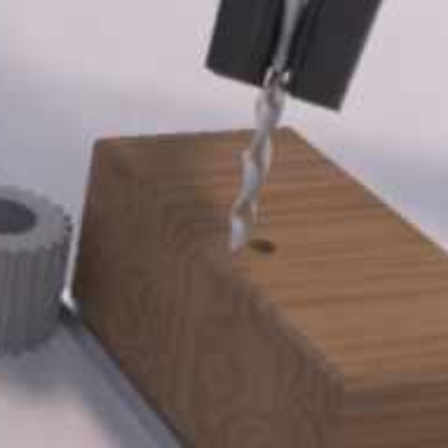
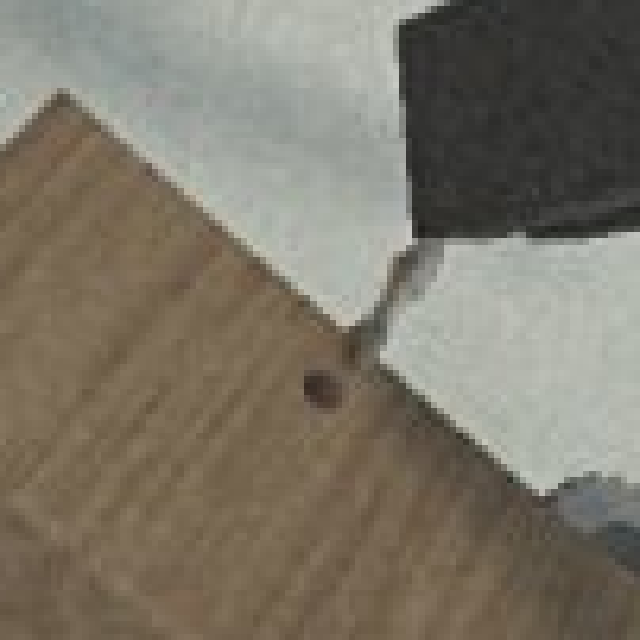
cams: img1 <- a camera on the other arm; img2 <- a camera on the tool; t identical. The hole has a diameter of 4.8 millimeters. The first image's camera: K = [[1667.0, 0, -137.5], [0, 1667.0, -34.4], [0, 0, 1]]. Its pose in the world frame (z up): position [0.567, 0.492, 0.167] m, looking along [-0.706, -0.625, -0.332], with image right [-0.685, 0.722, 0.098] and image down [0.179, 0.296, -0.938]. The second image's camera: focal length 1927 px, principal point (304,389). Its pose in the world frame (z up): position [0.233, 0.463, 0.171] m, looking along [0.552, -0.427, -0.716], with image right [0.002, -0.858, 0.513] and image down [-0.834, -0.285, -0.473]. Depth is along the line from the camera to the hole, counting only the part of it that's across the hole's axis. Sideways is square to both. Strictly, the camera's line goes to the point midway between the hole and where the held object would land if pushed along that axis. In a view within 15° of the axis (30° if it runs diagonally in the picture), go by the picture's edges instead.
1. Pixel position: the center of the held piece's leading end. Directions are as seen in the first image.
(234,244)
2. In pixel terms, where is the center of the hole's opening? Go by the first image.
(261,245)
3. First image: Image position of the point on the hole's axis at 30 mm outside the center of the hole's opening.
(294,79)
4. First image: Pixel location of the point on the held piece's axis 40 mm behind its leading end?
(287,37)
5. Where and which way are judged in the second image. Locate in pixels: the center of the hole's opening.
(324,391)
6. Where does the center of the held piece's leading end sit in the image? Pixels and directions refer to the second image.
(349,359)
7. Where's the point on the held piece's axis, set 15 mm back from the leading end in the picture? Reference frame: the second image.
(418,261)
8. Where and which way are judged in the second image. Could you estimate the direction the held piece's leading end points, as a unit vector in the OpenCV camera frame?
[-0.41, 0.60, 0.69]
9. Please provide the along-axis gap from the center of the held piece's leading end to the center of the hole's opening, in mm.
0.5 mm
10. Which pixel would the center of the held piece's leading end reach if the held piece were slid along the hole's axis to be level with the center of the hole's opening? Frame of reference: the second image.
(347,361)
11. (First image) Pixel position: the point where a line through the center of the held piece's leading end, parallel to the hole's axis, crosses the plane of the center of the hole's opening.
(233,247)
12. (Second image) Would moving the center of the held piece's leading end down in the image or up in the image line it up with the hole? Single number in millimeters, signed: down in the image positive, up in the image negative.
0.7
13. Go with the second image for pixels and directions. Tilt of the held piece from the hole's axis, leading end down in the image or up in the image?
down
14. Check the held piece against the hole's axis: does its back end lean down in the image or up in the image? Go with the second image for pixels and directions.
up
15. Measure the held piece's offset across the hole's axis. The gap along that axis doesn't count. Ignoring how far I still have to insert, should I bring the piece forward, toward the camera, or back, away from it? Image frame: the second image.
I should bring it forward.
